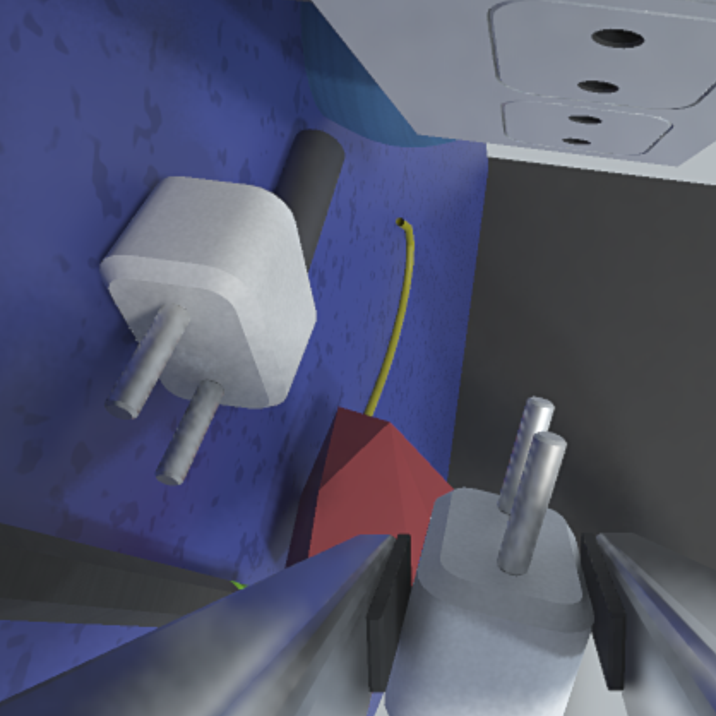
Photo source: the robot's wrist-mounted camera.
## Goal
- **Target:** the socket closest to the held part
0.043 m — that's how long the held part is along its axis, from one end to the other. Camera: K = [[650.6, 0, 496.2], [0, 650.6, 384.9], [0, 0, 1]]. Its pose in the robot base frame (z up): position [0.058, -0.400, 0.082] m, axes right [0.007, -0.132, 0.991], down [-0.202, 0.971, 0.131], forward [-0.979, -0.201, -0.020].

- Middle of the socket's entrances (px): (606,65)
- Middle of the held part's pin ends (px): (546,416)
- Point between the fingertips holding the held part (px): (495,562)
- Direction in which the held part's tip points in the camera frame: [0.26, -0.94, -0.21]
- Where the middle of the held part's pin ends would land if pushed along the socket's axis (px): (595,72)
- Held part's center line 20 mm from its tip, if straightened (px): (526,548)

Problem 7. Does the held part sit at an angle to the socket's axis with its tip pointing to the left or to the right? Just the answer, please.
Right

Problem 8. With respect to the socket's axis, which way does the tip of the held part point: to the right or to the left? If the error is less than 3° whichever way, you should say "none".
Right

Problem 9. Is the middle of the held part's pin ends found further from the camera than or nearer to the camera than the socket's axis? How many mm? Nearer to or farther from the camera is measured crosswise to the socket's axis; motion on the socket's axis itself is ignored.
Further, 3.1 mm

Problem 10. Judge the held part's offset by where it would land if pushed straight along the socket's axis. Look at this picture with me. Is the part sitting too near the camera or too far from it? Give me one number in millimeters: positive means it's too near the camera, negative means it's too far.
-3.1 mm

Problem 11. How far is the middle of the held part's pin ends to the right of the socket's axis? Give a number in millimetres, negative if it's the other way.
-1.3

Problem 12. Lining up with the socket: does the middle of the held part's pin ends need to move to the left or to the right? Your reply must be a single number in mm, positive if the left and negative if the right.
-1.3

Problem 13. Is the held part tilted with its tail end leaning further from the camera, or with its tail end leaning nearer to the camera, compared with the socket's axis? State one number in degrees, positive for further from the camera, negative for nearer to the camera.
1

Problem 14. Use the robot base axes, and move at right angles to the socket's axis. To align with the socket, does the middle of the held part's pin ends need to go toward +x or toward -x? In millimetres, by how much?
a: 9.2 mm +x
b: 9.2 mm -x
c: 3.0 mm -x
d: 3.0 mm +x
d

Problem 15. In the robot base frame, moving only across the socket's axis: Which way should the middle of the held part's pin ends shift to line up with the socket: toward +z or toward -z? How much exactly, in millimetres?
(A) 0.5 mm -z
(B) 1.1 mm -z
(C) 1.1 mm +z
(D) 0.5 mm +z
C

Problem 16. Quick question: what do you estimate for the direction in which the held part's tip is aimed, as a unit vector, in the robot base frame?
[0.39, -0.91, 0.14]

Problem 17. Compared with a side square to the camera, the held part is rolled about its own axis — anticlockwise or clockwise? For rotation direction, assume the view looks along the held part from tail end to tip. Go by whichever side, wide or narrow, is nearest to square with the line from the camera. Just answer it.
Clockwise

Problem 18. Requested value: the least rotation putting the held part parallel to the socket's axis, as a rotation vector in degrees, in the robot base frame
[7, 3, -2]

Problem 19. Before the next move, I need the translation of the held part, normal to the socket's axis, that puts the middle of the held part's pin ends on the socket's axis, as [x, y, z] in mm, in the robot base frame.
[3.0, 1.2, 1.1]
